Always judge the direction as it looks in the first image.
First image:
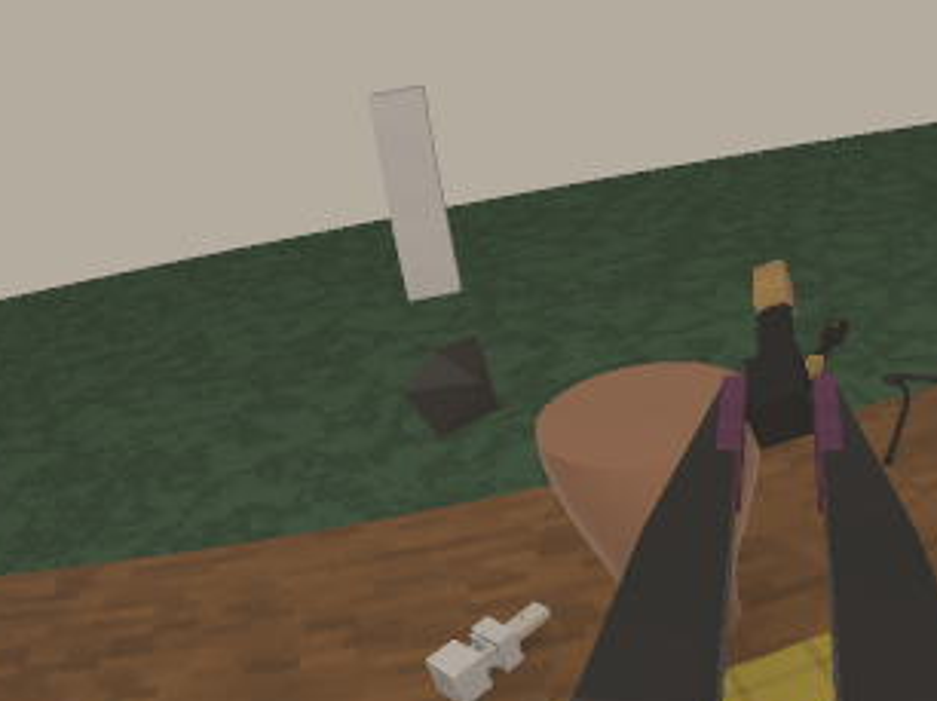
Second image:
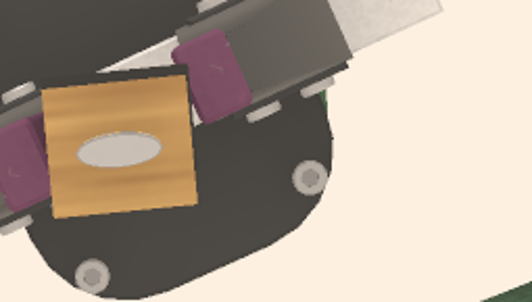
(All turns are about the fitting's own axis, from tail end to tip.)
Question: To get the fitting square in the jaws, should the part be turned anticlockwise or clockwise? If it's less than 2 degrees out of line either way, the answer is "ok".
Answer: clockwise

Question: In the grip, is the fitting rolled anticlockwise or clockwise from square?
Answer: anticlockwise
